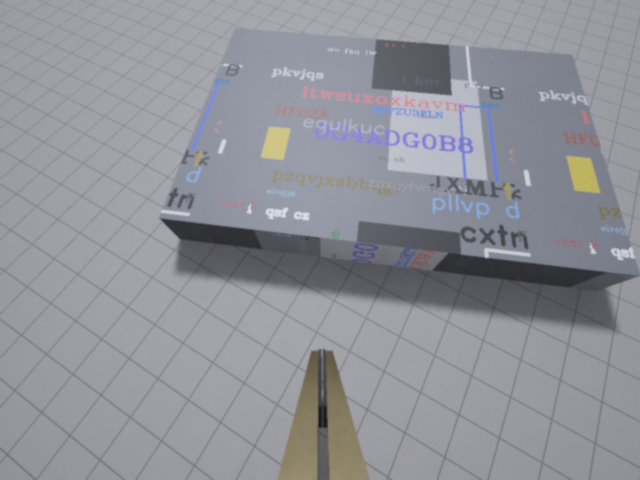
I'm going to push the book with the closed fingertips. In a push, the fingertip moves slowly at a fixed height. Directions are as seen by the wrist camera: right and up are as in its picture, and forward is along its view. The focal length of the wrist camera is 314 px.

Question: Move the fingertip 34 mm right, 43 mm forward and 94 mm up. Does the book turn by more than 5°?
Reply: No.

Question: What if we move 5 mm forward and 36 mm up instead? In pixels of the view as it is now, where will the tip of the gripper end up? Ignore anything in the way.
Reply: (321, 252)

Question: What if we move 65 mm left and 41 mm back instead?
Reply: (18, 431)
